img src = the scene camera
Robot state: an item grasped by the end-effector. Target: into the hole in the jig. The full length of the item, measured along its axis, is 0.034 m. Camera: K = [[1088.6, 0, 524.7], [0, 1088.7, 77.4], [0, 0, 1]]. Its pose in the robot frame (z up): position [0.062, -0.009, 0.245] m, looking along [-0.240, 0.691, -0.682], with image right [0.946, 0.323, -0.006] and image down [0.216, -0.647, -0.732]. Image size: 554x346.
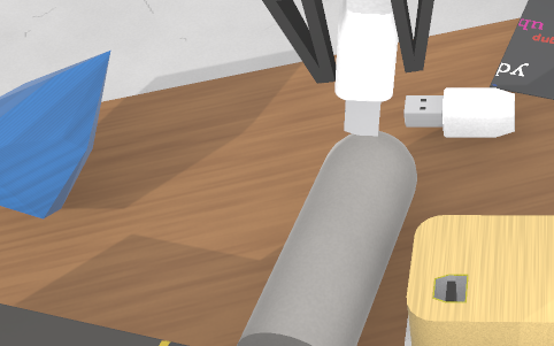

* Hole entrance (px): (450, 288)
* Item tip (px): (361, 123)
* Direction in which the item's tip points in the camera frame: [-0.15, 0.76, 0.64]
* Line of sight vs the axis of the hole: 41 degrees
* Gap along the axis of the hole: 55.0 mm
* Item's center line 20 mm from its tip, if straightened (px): (351, 50)
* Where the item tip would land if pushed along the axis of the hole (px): (382, 290)

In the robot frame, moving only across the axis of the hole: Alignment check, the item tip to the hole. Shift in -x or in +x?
+x

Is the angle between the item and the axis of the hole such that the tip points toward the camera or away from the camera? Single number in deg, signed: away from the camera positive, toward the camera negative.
3

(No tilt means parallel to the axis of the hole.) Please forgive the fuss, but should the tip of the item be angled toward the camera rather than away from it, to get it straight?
Yes

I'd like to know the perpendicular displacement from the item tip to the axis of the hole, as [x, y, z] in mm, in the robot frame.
[15.8, 5.9, -0.1]

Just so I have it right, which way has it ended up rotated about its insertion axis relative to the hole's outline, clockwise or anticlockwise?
Anticlockwise

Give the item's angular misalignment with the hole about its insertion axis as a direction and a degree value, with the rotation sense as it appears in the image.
anticlockwise 6 deg

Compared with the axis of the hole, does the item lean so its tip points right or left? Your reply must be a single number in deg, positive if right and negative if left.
-8

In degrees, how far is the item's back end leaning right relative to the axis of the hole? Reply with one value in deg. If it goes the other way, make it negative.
8

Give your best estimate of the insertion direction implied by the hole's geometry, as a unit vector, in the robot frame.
[0.03, -0.08, -1.00]

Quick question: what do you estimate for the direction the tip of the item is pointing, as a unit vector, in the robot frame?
[-0.13, -0.10, -0.99]

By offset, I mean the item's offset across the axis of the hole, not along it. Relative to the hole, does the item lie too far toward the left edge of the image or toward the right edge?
It lies too far toward the left edge.

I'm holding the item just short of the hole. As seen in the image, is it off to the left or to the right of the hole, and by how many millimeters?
To the left, 16.8 mm
